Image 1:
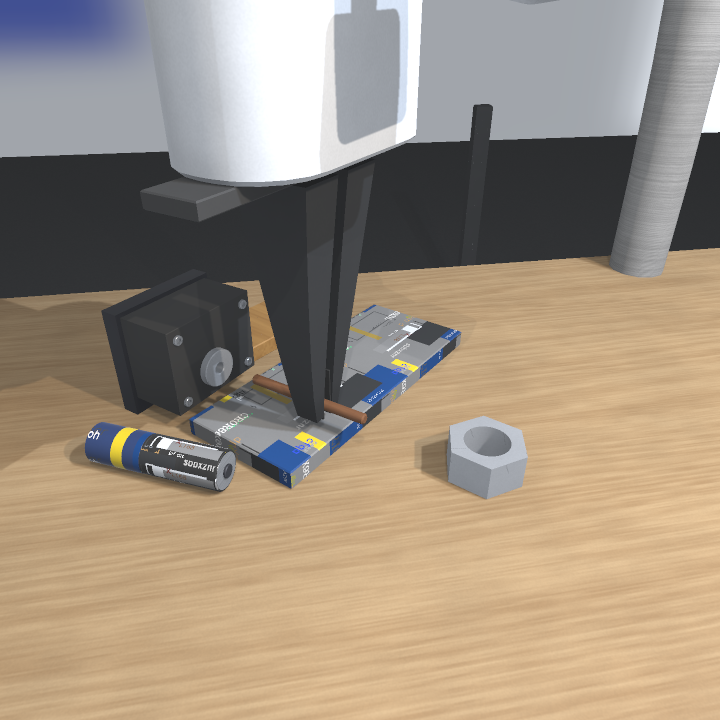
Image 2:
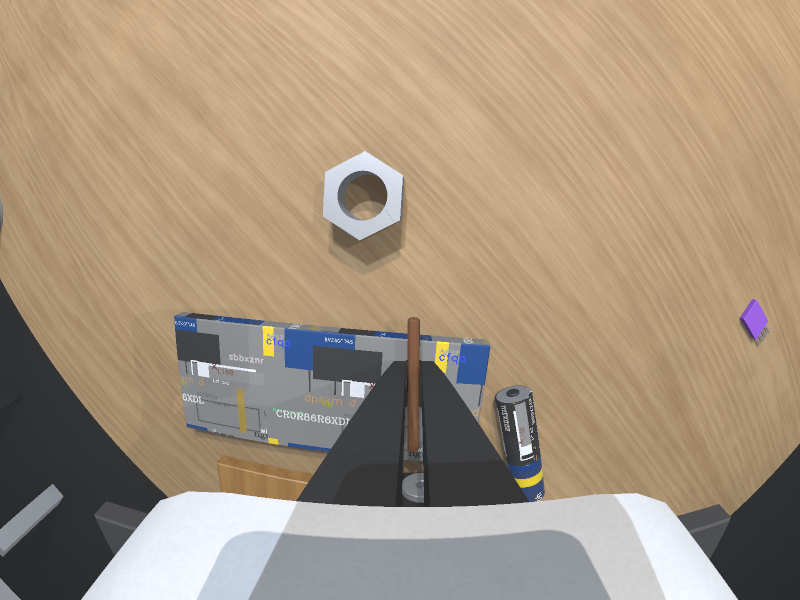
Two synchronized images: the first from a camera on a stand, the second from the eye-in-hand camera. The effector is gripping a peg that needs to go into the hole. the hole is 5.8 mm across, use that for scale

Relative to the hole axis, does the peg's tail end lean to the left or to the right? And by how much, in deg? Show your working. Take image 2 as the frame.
Leading end at (413, 450)
50 mm back along its center line: (413, 349)
If it were straight, that would be at (413, 349)
The difference has a component of 0.0 px to the right
At about 2.4 px/mm, that's 0.0 / 2.4 = 0.0 mm
Its tail end leans asin(0.0 / 50) = 0° that way
Final answer: 0 degrees

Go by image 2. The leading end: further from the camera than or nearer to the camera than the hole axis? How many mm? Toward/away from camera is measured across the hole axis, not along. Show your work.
Image 2: leading end at (413, 450), hole at (421, 484)
Image 1: leading end at (254, 378), hole at (220, 368)
Let g be the gap along the axis, d the offset away from image 2's camera, and s the offset to the right in image 2
s ≈ -4.2 mm
In image 2 it looks 15.9 mm out along the axis: 0.79 g + 0.62 d + 0.01 s = 15.9
In image 1 it looks -1.2 mm across the axis (down is positive): 0.75 d + 0.66 s = -1.2
Solving: g = 18.5 mm, d = 2.1 mm
Final answer: further, 2.1 mm
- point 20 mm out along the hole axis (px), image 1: (251, 379)
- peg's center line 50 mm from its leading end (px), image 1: (340, 410)
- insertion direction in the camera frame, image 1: [-0.85, -0.27, 0.45]
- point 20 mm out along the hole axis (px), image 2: (422, 450)
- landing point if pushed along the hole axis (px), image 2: (412, 481)
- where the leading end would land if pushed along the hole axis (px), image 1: (226, 368)
